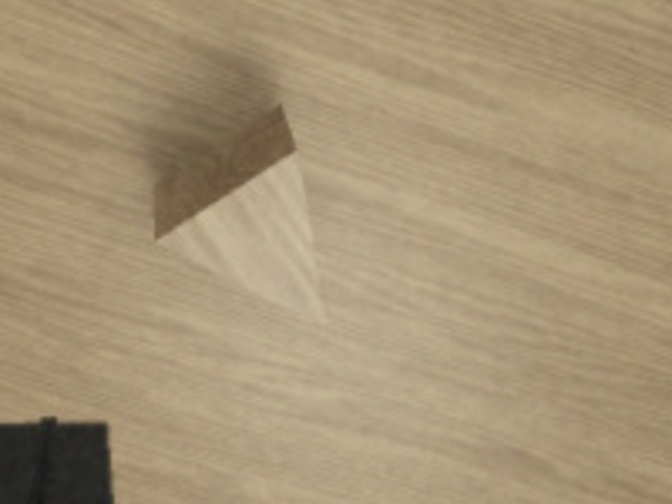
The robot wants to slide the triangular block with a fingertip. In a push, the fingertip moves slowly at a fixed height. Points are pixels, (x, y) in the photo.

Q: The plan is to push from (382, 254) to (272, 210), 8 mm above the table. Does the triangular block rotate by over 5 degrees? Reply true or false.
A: true
